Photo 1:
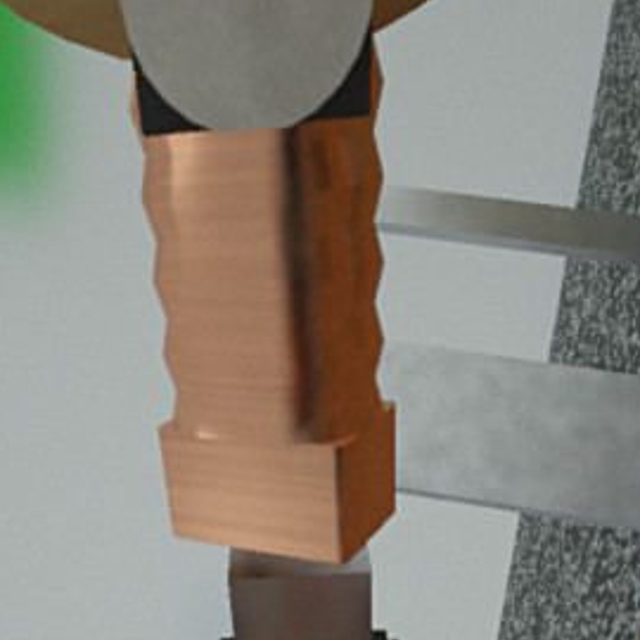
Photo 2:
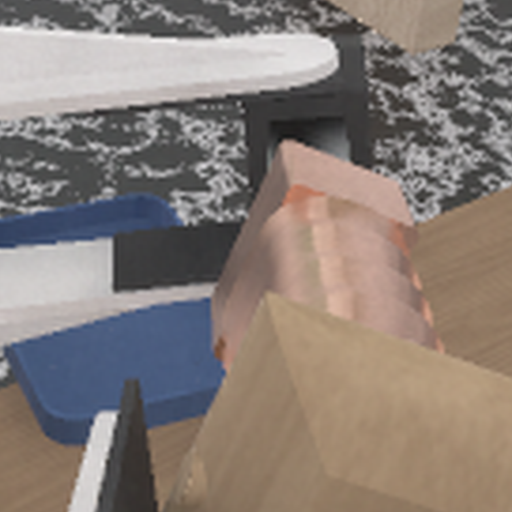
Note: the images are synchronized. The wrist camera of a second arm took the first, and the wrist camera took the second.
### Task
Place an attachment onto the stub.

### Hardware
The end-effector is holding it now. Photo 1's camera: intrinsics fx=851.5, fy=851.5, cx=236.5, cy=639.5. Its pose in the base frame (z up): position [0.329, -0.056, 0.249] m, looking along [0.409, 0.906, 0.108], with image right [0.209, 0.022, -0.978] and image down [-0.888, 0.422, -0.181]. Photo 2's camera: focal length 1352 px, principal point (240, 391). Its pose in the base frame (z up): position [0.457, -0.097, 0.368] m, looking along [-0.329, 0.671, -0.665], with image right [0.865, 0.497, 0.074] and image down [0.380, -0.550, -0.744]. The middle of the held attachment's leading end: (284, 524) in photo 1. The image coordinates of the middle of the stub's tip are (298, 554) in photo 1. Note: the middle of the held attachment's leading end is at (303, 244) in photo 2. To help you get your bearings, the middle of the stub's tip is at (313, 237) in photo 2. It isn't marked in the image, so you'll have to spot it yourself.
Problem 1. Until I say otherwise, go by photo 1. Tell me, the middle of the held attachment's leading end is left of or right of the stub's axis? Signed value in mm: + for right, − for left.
-1.8
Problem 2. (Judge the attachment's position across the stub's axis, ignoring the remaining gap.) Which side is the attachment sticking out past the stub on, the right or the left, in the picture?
left
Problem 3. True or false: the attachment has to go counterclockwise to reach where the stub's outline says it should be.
True.
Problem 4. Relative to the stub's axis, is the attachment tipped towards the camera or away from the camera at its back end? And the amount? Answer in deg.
away, 4°
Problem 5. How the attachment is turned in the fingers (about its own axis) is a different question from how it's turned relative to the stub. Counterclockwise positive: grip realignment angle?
+28°
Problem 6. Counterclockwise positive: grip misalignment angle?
-28°
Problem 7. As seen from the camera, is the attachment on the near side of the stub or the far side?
near
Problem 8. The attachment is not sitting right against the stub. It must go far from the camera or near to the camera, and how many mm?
Far from the camera, by 1.3 mm.
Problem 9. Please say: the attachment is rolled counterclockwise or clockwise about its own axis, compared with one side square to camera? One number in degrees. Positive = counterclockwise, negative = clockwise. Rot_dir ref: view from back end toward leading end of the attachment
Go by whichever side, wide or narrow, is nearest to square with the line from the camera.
-29
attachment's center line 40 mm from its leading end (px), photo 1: (261, 208)
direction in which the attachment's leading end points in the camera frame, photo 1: [0.09, 0.85, 0.52]
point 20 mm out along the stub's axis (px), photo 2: (315, 303)
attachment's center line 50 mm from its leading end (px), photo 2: (343, 439)
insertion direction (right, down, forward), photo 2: [0.03, -0.53, 0.85]
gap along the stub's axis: 5.8 mm
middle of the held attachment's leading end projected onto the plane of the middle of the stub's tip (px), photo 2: (303, 226)
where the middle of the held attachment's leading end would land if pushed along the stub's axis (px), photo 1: (286, 560)
